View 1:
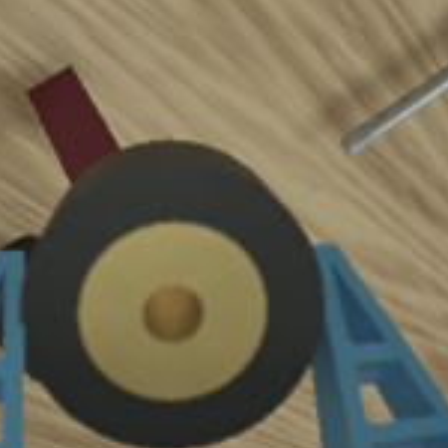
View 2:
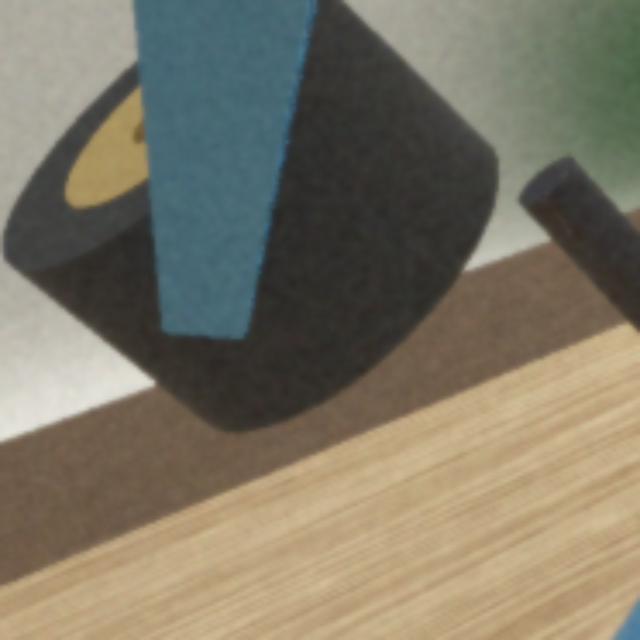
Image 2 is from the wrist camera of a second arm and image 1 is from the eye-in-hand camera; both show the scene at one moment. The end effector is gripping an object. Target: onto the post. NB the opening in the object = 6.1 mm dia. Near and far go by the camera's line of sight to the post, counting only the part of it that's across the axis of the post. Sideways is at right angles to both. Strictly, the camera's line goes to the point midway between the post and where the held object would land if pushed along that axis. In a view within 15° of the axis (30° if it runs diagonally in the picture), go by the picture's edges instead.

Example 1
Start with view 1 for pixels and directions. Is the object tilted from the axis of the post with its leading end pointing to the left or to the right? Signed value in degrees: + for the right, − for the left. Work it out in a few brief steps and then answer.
Leading end at [167, 262]
20 mm back along its center line: [172, 312]
If it were straight, that would be at [194, 315]
The difference has a component of 18.5 px to the left
At about 10.16 px/mm, that's 18.5 / 10.16 = 1.8 mm
Its tail end leans asin(1.8 / 20) = 5° that way, so its leading end points to the right
Final answer: 5
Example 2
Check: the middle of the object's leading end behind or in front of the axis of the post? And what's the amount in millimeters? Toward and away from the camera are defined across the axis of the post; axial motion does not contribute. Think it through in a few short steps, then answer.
View 1: leading end at [167, 262], post at [183, 373]
View 2: leading end at [354, 282], post at [546, 180]
Let g be the gap along the axis, d the offset away from view 1's camera, and s the offset to the right in view 1
s ≈ 3.7 mm
In view 1 it looks -13.2 mm out along the axis: 0.41 g + 0.91 d - 0.04 s = -13.2
In view 2 it looks 3.7 mm out along the axis: 0.95 g + 0.05 d + 0.32 s = 3.7
Solving: g = 3.5 mm, d = -15.9 mm
Final answer: In front, 15.9 mm
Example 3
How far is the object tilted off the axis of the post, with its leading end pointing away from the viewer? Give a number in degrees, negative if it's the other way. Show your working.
If it were straight, the object would be seen about 17° from end-on
It's seen about 14° from end-on
Its tail end leans 17 - 14 = 3° toward the viewer, so its leading end points away from the viewer
Final answer: 3
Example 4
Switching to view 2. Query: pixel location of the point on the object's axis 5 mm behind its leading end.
[310, 243]
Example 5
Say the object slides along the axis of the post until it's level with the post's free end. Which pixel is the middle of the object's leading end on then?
[384, 312]
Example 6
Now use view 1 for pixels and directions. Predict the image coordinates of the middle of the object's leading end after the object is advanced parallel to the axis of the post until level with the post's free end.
[163, 255]
